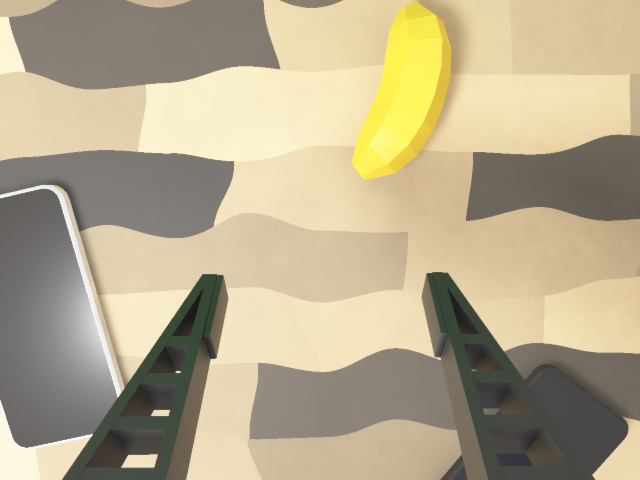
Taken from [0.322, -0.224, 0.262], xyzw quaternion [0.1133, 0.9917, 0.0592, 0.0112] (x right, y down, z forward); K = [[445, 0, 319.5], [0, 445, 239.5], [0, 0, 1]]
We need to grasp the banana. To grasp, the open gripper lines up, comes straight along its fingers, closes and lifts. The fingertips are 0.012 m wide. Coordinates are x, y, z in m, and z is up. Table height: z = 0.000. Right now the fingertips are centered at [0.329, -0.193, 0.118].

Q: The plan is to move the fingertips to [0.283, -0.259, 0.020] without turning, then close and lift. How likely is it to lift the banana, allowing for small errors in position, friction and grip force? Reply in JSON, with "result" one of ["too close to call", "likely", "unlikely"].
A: {"result": "too close to call"}

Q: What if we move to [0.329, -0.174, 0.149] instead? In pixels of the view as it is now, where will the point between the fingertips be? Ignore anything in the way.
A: [340, 377]

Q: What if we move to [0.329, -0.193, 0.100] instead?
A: [324, 274]

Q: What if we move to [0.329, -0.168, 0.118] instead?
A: [341, 354]

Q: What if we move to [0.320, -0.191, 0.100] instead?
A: [348, 273]

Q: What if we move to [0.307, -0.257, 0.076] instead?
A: [340, 98]

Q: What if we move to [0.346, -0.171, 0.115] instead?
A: [291, 354]

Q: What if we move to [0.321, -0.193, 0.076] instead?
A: [343, 259]

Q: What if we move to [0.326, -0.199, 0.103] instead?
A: [328, 256]
